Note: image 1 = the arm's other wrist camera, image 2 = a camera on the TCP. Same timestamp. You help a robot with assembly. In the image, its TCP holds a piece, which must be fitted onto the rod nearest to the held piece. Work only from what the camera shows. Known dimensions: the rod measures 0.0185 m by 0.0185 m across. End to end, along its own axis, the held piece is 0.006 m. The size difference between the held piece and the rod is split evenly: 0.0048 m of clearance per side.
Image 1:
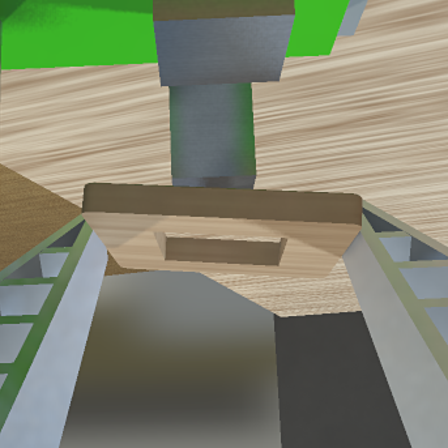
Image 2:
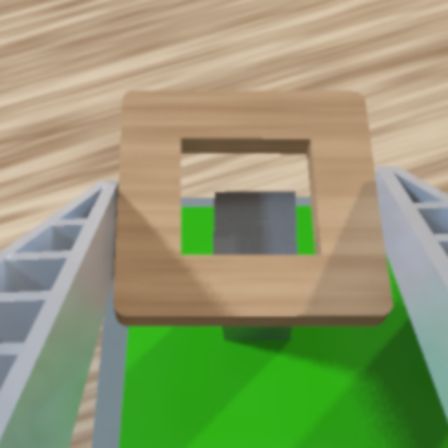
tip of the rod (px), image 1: [213, 190]
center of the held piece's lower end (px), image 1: [222, 224]
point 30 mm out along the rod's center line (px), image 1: [218, 319]
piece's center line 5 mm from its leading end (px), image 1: [220, 245]
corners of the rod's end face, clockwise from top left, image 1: [171, 178], [256, 175], [250, 200], [174, 203]
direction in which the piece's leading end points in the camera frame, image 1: [0.07, -0.98, 0.19]
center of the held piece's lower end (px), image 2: [246, 208]
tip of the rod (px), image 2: [254, 226]
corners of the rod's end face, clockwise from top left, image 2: [214, 191], [295, 190], [297, 263], [212, 264]
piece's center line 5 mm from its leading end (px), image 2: [248, 196]
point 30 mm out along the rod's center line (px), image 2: [252, 152]
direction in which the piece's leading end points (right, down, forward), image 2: [-0.02, 0.45, 0.89]
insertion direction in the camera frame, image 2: [0.08, 0.44, 0.89]
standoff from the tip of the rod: 8.2 mm
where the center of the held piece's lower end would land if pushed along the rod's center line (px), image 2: [247, 226]
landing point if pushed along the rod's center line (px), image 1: [220, 190]
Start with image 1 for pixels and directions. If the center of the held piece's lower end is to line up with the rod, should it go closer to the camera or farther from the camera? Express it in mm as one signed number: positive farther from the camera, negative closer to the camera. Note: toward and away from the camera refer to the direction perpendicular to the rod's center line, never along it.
-0.1
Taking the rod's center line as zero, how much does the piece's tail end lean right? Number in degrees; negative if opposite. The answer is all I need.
-6
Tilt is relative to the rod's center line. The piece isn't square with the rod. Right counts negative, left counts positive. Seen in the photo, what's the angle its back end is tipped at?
6°
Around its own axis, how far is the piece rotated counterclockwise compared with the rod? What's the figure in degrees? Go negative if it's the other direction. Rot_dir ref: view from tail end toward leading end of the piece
2
